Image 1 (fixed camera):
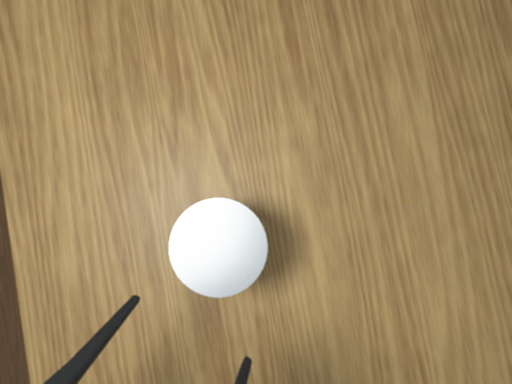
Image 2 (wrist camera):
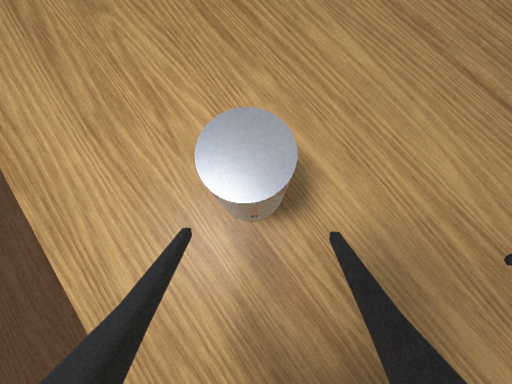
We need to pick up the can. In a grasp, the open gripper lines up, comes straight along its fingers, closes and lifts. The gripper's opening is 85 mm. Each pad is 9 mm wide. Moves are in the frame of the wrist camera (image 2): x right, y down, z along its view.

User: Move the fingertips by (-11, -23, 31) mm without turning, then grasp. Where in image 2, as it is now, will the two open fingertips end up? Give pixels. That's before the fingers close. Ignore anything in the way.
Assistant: (187, 195) and (301, 197)

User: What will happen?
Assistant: It slips out as the fingers close.

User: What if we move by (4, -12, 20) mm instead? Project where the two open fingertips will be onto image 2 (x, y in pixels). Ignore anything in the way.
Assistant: (204, 210) and (325, 212)

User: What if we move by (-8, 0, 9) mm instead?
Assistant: (183, 230) and (313, 233)

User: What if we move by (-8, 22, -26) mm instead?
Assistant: (161, 283) and (328, 288)

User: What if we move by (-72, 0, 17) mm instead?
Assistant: (93, 228) and (215, 231)

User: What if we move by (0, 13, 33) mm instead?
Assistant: (203, 242) and (316, 245)

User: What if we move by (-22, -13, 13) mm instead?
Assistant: (164, 209) and (290, 212)

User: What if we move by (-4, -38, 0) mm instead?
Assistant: (185, 171) and (323, 173)

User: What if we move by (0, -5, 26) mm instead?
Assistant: (201, 219) and (318, 222)
